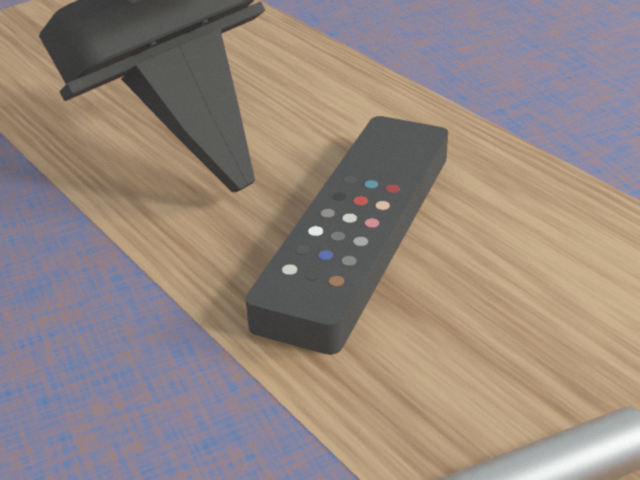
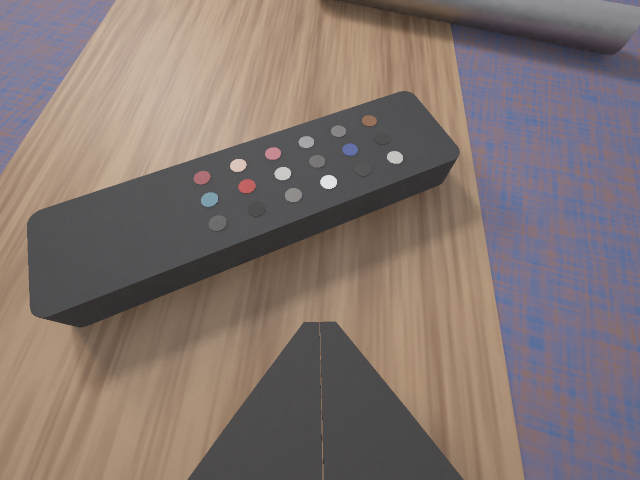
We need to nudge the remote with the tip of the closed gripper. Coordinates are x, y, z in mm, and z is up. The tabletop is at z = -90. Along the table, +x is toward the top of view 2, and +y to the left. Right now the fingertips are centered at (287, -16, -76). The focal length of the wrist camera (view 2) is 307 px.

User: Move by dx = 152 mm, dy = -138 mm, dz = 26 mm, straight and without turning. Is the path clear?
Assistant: Yes

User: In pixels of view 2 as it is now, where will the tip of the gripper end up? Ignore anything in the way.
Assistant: (601, 1)
